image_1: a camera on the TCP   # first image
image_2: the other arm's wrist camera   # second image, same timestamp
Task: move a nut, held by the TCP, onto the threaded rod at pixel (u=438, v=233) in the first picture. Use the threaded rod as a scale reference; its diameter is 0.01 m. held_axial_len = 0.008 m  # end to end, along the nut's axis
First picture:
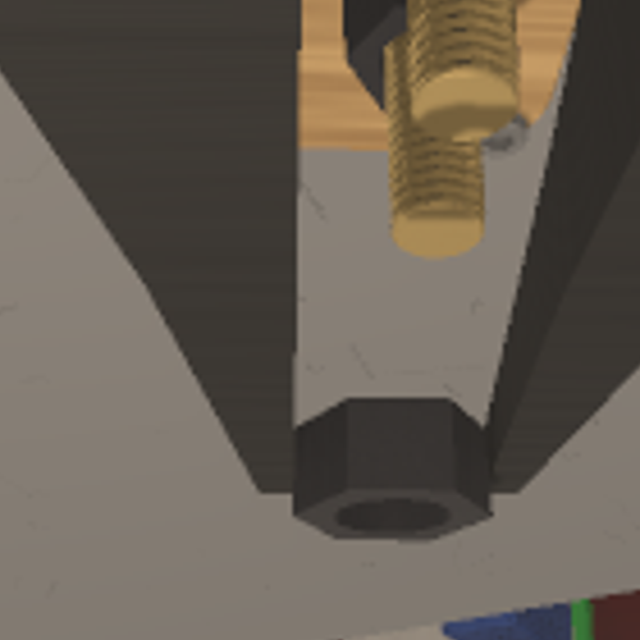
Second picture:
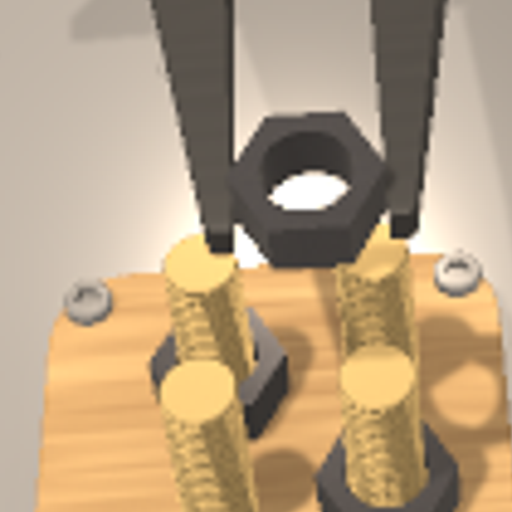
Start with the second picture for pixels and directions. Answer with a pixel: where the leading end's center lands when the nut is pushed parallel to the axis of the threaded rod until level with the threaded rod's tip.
(327,338)
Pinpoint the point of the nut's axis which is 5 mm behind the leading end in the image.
(308,187)
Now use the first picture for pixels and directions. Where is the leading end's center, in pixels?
(391,428)
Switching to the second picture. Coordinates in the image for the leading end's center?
(311,211)
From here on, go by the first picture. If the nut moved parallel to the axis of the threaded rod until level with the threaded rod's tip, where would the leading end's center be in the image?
(385,196)
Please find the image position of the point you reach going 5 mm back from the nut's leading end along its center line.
(392,480)
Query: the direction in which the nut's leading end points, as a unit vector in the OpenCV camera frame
[-0.02, -0.99, 0.17]
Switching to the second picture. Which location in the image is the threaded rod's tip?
(377,375)
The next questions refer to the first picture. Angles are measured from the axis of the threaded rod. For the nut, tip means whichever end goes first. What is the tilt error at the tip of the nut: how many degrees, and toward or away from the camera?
5° toward the camera
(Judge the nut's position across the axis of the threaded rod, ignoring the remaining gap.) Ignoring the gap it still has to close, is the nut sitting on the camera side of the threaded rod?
Yes
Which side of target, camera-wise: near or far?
Near.
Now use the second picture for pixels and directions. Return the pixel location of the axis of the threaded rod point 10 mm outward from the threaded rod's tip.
(372,325)
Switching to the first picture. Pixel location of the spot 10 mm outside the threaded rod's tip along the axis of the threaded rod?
(441,321)
